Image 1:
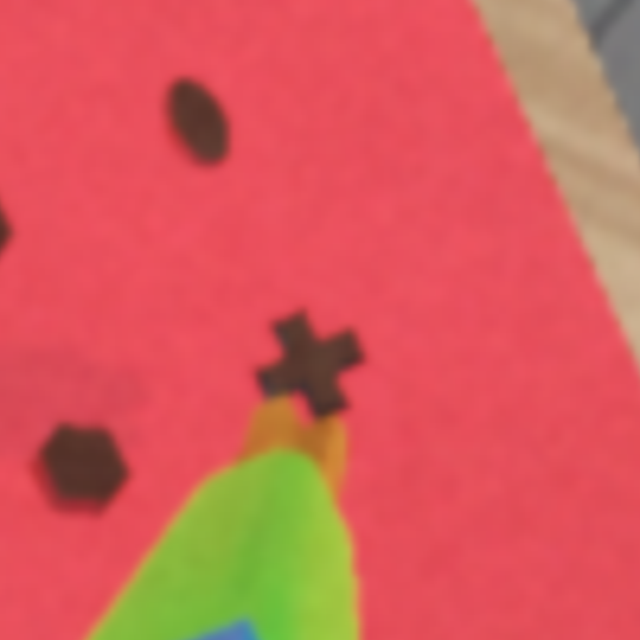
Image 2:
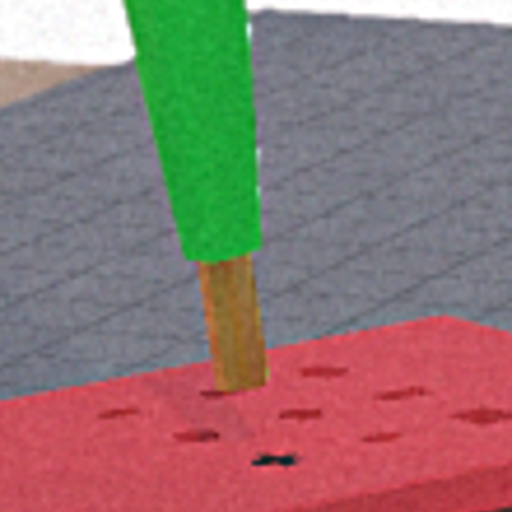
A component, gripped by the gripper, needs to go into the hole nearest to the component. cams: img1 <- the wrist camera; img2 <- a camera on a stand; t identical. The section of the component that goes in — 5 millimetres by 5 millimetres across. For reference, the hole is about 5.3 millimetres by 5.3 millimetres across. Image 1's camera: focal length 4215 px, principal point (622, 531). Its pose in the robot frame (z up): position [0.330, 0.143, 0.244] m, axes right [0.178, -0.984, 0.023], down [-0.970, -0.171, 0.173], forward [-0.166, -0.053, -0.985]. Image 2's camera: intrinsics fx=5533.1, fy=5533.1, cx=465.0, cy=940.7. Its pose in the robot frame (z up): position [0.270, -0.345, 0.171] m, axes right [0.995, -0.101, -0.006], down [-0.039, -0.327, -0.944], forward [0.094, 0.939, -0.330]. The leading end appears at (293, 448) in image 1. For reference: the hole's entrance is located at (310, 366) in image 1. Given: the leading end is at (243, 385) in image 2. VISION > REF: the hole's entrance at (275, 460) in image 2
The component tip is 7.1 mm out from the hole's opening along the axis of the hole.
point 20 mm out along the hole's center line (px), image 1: (286, 429)
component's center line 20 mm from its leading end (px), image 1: (257, 582)
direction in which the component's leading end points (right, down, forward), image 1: [0.00, -0.30, 0.96]
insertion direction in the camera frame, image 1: [-0.02, -0.17, 0.98]
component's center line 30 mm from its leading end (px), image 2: (193, 60)
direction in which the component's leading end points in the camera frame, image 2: [0.13, 0.93, 0.34]
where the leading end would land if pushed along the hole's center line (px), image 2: (244, 461)
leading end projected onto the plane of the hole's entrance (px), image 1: (301, 425)
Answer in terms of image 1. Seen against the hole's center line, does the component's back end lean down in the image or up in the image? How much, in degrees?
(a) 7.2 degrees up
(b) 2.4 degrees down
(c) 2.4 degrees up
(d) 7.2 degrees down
d
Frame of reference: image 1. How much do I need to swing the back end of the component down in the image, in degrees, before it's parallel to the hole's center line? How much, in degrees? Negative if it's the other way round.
-7.2
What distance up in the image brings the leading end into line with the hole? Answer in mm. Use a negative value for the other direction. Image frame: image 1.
+2.8
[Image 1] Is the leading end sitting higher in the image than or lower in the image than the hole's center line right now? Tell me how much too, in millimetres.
lower, 2.8 mm
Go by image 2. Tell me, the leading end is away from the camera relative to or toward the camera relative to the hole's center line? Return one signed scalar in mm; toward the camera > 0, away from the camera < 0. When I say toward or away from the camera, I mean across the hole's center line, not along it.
+0.3
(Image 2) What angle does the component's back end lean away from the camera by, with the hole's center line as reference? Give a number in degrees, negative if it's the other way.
-0.5
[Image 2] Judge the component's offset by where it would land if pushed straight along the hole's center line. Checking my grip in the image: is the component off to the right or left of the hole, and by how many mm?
Left, 2.8 mm
